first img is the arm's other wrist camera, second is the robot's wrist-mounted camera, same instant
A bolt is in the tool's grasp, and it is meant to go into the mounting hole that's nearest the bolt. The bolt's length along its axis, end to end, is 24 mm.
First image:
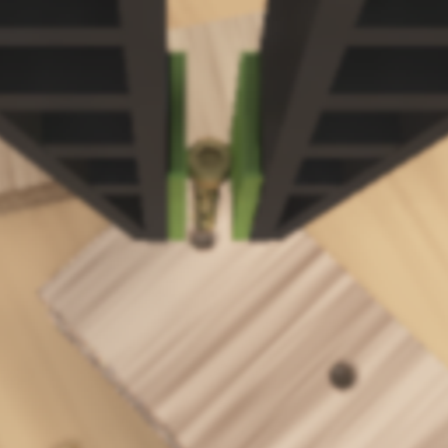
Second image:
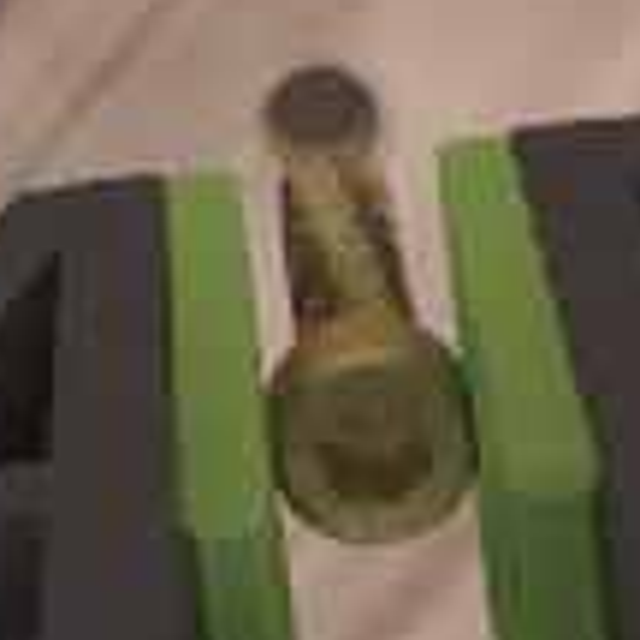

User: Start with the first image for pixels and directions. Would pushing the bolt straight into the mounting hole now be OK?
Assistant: Yes. It's lined up and straight, so guide it straight in.
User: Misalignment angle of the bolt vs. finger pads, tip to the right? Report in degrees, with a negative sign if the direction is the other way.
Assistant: -0.1
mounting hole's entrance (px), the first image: (202,236)
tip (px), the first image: (204,220)
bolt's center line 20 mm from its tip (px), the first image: (208,169)
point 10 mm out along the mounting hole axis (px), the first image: (204,215)
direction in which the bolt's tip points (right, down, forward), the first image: [0.00, 0.30, 0.95]
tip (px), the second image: (333,197)
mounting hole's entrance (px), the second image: (320,128)
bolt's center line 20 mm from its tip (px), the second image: (366,403)
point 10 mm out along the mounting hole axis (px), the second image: (334,215)
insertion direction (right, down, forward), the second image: [0.03, -0.26, 0.96]
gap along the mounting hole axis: 8.0 mm
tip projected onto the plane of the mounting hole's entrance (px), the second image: (322,128)
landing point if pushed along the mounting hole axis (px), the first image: (202,236)
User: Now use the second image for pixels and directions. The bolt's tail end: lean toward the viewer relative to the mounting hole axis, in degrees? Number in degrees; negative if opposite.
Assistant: 0.2
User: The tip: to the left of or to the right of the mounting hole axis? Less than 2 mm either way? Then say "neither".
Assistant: neither
